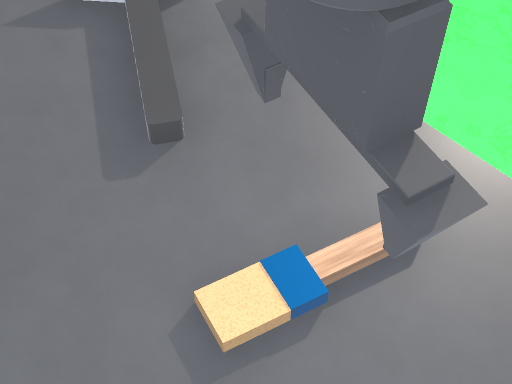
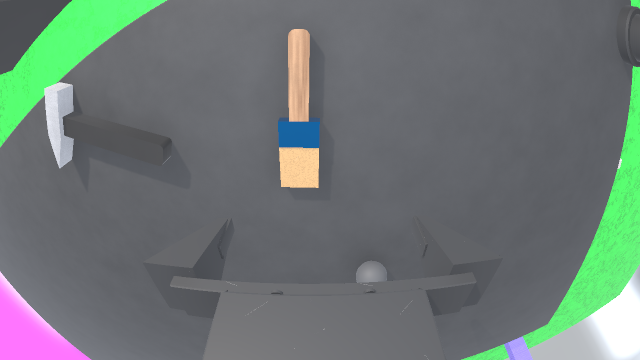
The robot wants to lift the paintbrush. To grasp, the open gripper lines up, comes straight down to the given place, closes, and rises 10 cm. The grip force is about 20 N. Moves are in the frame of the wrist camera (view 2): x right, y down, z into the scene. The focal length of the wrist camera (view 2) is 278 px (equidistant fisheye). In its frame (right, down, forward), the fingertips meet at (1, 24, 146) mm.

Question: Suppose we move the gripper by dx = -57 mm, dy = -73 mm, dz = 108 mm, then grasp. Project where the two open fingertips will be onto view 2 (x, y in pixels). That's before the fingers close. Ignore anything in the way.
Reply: (212, 130) and (312, 126)

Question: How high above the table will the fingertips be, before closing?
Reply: 10 mm

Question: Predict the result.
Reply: A finger hits the paintbrush on the way in.
